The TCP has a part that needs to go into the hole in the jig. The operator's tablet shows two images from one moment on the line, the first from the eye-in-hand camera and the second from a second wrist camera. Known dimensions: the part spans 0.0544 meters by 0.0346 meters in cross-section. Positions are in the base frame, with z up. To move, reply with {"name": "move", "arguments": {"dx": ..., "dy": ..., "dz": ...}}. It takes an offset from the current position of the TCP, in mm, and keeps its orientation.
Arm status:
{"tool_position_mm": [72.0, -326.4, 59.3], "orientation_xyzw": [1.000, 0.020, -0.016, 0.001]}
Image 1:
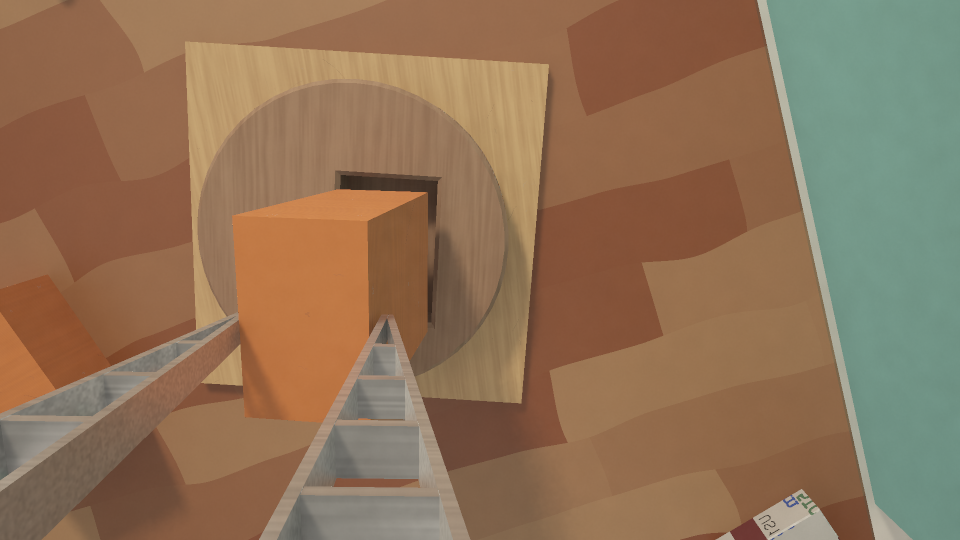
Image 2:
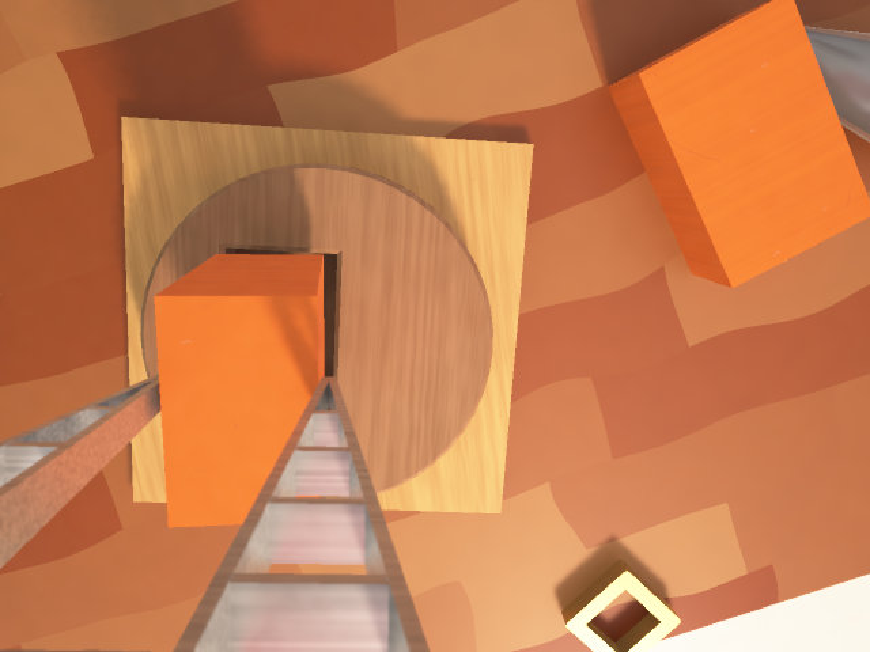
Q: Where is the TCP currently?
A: [72.0, -326.4, 59.3]
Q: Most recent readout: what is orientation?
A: [1.000, 0.020, -0.016, 0.001]
